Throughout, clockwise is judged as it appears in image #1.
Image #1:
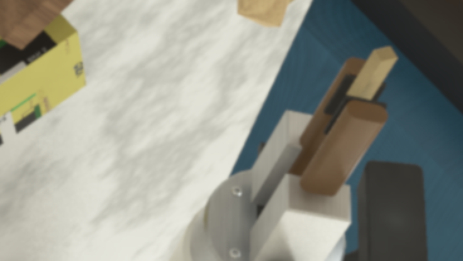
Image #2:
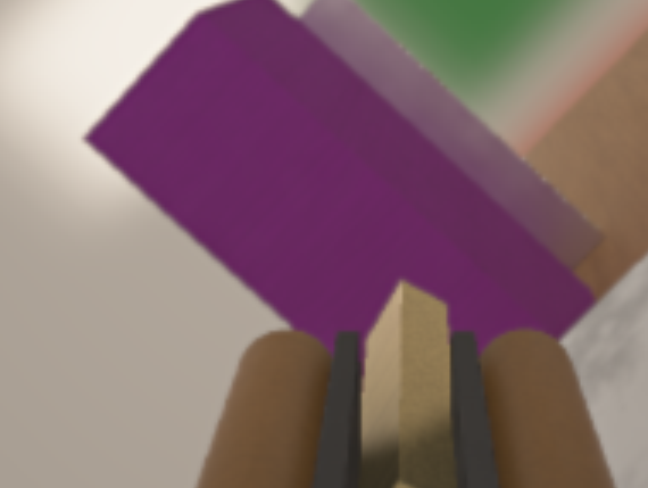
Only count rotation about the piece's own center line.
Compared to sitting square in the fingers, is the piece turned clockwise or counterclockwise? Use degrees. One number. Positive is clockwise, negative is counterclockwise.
-29
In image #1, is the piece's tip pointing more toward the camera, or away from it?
toward
